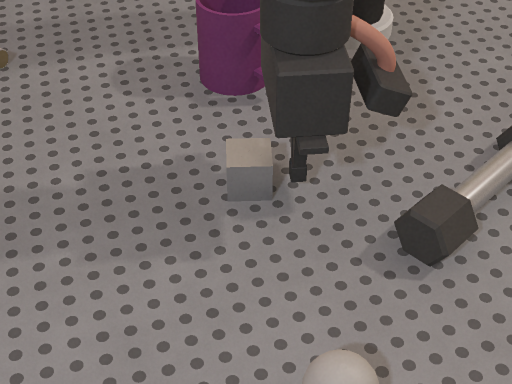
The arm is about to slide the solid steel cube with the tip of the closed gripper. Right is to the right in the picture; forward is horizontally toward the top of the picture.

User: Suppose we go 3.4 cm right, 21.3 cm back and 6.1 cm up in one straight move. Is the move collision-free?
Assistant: Yes.
